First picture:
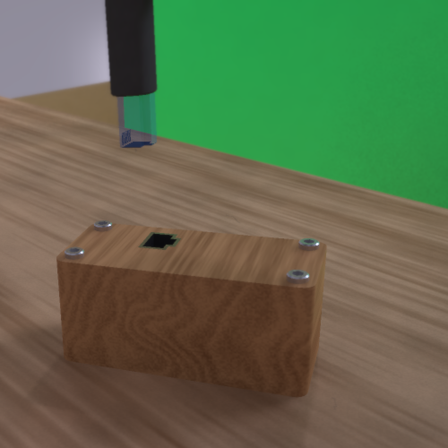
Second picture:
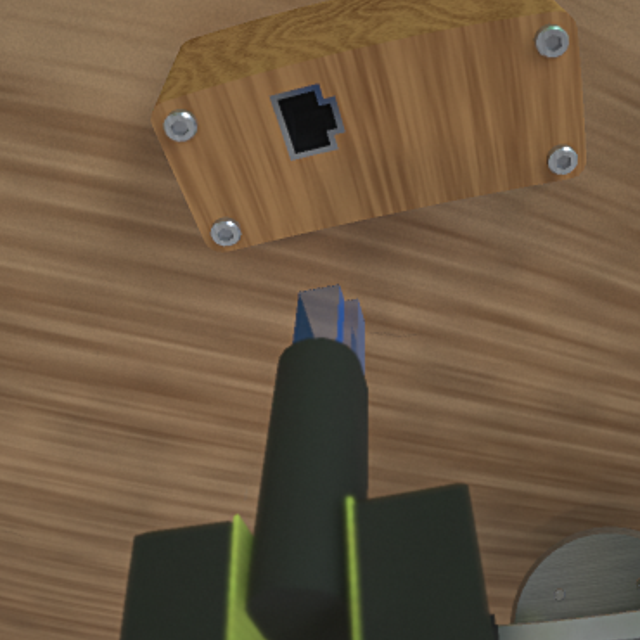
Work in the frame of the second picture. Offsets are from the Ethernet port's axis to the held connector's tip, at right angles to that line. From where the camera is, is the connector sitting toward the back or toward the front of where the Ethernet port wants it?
back

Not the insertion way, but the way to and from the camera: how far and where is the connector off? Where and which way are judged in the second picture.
16.4 mm too far from the camera

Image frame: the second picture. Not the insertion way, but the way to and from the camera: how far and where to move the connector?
16.4 mm closer to the camera

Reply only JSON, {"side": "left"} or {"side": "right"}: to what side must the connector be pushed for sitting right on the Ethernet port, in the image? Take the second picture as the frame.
{"side": "left"}

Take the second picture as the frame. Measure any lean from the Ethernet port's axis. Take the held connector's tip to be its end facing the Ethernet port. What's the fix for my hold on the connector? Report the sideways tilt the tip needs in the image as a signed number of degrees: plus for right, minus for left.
-4.1°

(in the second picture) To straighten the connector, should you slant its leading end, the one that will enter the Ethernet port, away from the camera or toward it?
toward

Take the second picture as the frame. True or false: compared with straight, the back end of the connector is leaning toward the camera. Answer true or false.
true
